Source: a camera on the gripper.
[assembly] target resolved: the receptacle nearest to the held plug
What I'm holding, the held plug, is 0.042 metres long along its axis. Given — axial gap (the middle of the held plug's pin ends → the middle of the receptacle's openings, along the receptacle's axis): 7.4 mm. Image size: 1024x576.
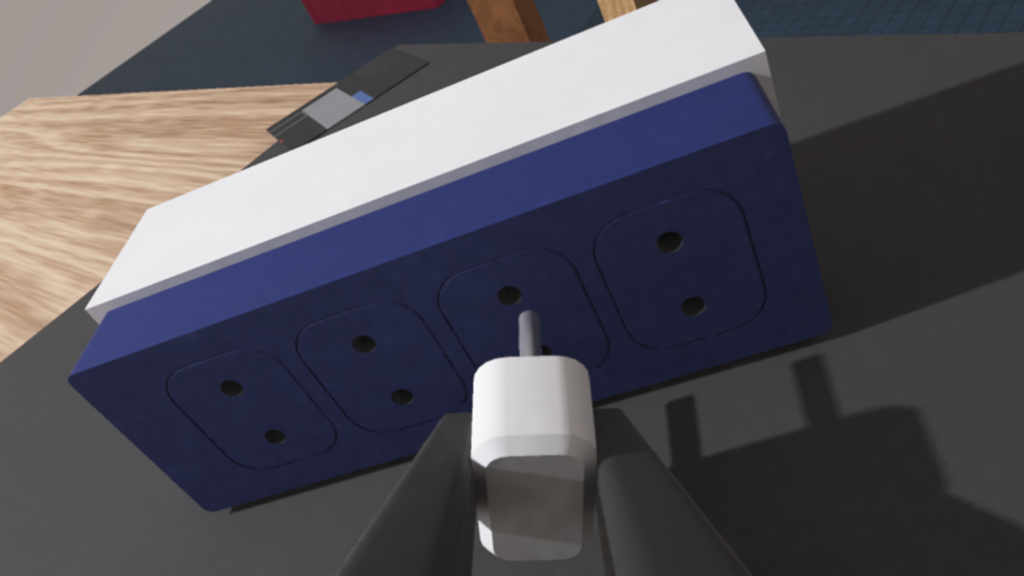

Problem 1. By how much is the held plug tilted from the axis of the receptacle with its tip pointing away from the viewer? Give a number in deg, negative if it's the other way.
-3
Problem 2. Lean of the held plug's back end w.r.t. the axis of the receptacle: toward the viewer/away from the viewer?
away
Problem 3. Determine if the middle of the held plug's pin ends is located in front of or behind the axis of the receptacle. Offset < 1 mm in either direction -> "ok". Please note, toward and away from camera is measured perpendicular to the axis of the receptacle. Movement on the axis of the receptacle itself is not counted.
ok
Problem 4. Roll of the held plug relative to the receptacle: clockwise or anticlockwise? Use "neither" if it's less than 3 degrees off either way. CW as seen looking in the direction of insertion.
clockwise
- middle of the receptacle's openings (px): (525, 325)
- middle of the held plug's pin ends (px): (530, 347)
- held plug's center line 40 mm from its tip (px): (535, 502)
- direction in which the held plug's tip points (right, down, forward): [-0.01, -0.67, 0.75]
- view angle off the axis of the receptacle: 41 degrees
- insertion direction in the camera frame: [0.00, -0.63, 0.78]
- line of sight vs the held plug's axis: 45 degrees
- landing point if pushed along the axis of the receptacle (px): (529, 325)
